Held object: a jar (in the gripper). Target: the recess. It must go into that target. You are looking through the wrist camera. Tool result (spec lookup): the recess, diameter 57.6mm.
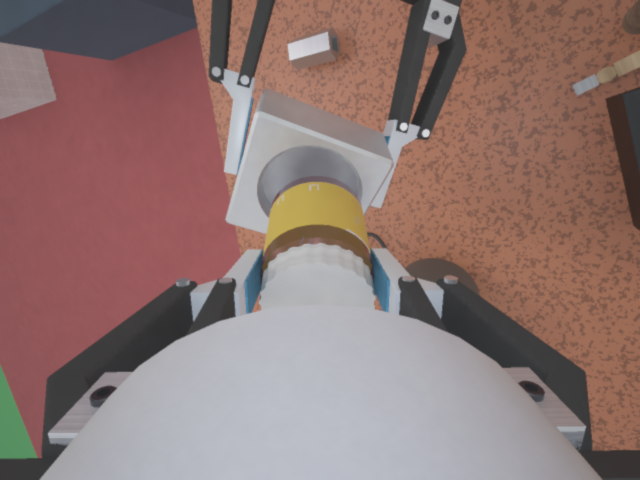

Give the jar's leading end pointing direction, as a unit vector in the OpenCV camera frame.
[-0.01, -0.65, 0.76]
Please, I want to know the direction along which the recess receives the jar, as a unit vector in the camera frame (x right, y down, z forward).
[-0.01, -0.65, 0.76]
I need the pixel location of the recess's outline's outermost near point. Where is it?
[309, 148]
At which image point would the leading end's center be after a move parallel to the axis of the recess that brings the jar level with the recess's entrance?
[316, 205]
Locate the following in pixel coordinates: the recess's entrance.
[309, 194]
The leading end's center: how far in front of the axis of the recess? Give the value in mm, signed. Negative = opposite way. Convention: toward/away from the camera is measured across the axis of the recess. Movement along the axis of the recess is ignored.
-8
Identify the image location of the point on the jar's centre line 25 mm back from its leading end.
[316, 242]
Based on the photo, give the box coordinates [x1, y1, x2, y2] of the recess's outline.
[260, 148, 358, 232]
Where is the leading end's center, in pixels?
[316, 214]
